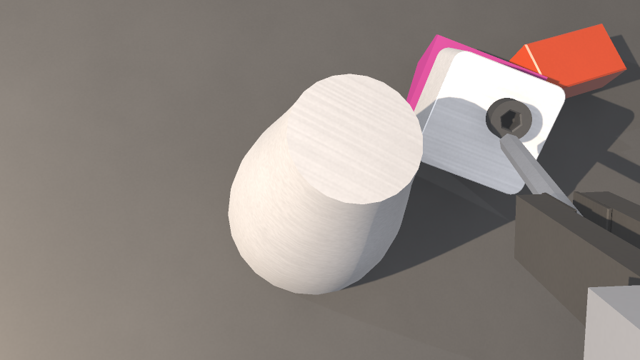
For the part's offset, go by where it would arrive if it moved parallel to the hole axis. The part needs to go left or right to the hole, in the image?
Right
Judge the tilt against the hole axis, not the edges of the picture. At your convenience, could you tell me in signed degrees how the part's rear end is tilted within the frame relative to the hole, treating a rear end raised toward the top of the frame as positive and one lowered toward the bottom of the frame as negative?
-7°
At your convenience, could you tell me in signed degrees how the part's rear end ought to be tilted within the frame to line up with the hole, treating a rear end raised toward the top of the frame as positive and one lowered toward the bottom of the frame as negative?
+7°
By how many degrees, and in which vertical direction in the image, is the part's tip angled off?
7° up
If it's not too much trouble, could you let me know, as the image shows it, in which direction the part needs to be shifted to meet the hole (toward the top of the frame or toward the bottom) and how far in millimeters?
Toward the top of the frame, 4 mm
